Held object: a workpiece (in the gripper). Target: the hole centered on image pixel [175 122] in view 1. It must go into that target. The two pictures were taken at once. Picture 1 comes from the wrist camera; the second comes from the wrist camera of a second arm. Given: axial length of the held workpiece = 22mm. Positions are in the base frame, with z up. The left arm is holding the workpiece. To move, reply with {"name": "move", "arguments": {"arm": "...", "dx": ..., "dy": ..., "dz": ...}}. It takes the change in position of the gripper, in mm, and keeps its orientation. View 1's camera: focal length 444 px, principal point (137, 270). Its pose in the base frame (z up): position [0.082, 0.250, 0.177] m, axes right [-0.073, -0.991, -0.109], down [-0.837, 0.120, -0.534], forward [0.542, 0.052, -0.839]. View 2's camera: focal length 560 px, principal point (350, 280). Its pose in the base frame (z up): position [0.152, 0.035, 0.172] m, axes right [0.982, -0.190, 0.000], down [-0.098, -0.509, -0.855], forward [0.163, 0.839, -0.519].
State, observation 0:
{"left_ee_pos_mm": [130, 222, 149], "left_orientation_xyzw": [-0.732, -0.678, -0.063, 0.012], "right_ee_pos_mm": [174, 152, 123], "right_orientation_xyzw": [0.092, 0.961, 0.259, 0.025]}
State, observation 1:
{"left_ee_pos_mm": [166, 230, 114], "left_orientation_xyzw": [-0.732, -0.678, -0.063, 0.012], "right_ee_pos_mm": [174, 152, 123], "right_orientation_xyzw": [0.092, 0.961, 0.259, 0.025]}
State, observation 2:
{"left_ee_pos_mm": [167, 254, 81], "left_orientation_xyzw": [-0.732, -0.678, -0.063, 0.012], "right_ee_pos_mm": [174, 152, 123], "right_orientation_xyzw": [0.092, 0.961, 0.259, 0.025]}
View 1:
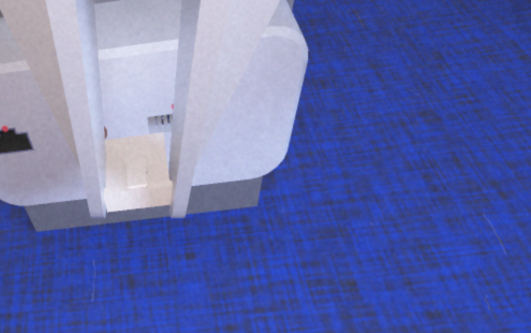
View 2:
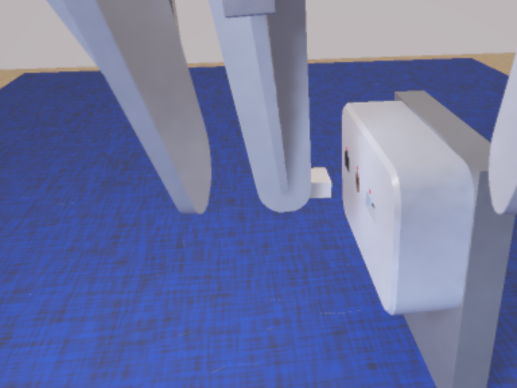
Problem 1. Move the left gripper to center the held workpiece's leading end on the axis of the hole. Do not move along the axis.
{"name": "move", "arguments": {"arm": "left", "dx": 0, "dy": -13, "dz": -6}}
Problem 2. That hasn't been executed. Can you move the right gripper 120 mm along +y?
{"name": "move", "arguments": {"arm": "right", "dx": 0, "dy": 120, "dz": 0}}
